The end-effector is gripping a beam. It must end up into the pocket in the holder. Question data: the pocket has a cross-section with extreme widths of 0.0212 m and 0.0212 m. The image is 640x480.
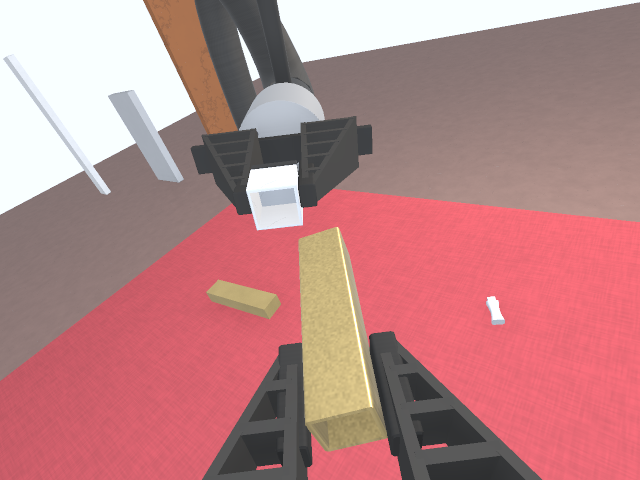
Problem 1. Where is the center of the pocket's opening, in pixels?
x=275, y=208
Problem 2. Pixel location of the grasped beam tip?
x=324, y=248
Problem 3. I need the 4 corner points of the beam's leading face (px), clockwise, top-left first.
x=297, y=239, x=338, y=226, x=350, y=257, x=311, y=269
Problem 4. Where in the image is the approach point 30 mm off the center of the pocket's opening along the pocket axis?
x=272, y=248
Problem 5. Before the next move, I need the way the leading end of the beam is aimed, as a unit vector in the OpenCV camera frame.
[-0.07, -0.60, 0.80]
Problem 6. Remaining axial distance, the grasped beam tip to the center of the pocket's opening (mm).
17.5 mm
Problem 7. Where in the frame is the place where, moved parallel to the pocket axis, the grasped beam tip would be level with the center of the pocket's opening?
x=322, y=226
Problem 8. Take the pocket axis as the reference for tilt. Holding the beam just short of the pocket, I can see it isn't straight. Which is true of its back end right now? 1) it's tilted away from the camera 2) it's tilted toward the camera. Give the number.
2
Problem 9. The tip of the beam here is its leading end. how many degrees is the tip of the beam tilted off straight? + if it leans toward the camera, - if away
-2°
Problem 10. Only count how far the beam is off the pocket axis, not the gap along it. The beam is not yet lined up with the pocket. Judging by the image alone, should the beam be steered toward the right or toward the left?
Toward the left
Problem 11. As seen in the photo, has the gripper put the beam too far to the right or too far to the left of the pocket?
It has put it too far to the right.
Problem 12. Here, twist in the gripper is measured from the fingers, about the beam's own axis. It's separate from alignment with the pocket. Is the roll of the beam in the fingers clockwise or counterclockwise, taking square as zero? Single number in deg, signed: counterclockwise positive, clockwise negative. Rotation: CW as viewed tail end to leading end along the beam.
13
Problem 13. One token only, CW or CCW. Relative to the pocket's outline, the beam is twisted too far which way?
CCW
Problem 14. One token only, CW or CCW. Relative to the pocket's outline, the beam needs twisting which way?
CW
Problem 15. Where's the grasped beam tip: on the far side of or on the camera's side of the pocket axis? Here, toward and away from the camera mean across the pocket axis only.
Far side
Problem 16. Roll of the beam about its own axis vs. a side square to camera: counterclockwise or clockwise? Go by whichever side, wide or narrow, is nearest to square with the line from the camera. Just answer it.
Counterclockwise
